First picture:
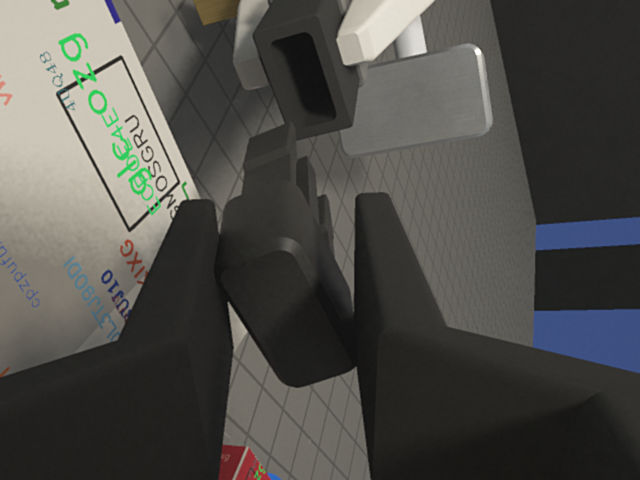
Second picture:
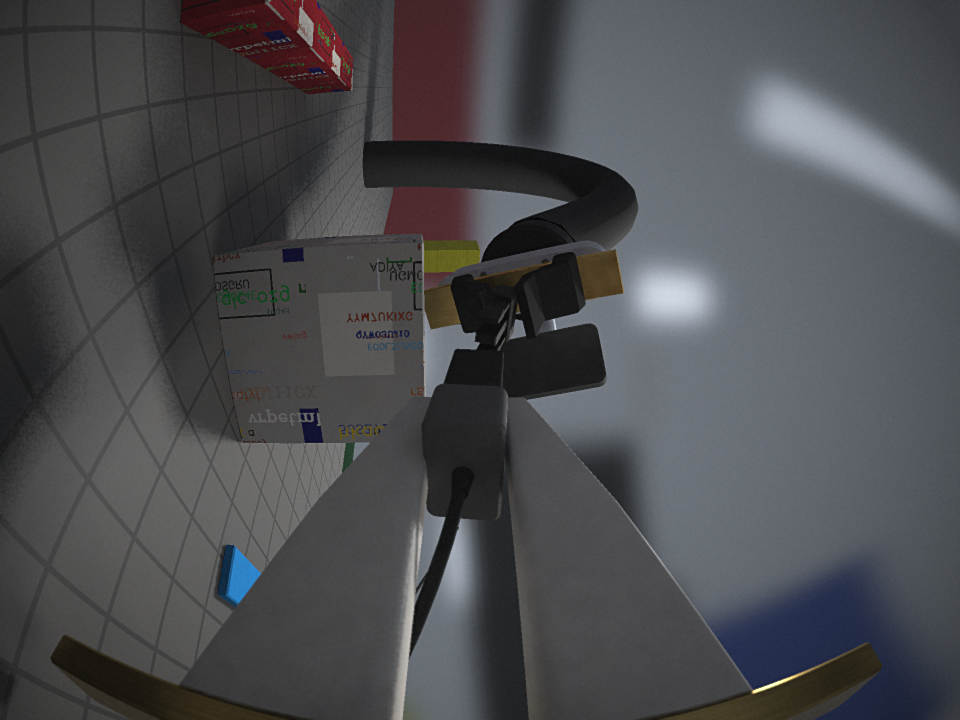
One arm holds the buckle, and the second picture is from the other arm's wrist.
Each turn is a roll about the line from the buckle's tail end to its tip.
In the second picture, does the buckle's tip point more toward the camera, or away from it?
toward
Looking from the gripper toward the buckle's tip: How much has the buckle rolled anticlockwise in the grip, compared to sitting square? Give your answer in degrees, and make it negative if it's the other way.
21
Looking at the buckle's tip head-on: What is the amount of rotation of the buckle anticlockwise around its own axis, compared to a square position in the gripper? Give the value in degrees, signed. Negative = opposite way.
-21
